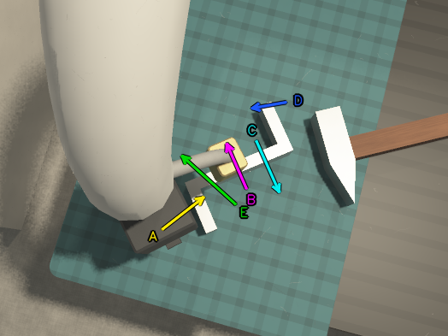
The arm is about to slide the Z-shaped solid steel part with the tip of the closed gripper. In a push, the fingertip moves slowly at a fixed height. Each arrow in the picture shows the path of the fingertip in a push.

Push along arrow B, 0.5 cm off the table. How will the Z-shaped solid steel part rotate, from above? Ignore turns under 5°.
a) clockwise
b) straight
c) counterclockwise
b
